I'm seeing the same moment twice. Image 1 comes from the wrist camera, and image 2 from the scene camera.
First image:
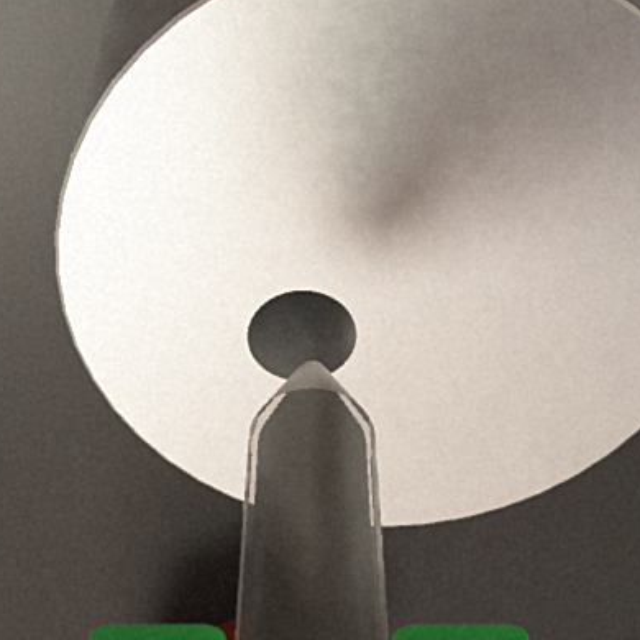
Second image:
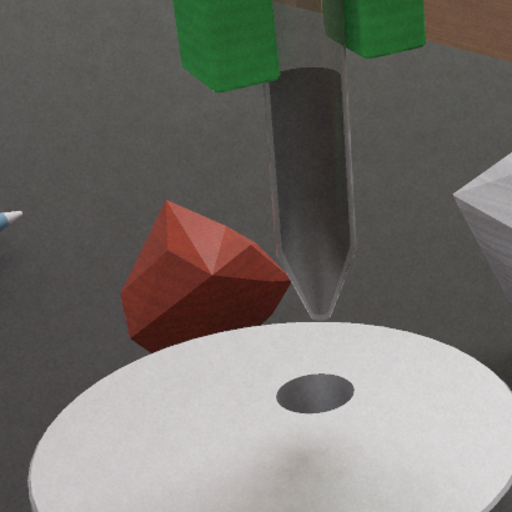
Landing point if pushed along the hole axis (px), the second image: (331, 413)
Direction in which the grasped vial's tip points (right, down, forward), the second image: [0.07, 0.91, 0.40]
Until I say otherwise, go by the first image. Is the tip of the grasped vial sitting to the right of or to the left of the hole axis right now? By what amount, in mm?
Right, 0.8 mm
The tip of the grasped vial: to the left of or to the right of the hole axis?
Right
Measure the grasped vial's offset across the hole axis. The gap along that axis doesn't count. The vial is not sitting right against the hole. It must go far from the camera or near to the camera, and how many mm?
Far from the camera, by 7.2 mm.
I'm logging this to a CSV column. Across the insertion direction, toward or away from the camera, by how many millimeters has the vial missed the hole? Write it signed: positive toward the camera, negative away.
7.2
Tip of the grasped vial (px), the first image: (311, 372)
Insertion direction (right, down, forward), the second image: [0.10, 0.90, 0.41]
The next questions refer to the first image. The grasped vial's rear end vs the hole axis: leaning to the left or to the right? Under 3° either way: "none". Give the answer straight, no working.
none
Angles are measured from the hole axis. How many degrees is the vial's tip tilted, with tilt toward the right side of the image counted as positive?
2°
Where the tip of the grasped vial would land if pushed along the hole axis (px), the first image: (306, 283)
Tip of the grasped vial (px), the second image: (320, 315)
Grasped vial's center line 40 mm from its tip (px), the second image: (303, 59)
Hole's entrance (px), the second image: (315, 393)
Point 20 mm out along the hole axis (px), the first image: (307, 447)
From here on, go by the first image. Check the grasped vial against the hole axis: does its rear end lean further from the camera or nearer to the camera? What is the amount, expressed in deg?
0°
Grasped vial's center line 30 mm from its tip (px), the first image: (311, 588)
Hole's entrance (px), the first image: (301, 336)
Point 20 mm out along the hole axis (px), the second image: (302, 280)
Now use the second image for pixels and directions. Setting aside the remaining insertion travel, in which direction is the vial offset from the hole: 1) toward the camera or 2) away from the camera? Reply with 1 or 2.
1
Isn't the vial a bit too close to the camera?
Yes
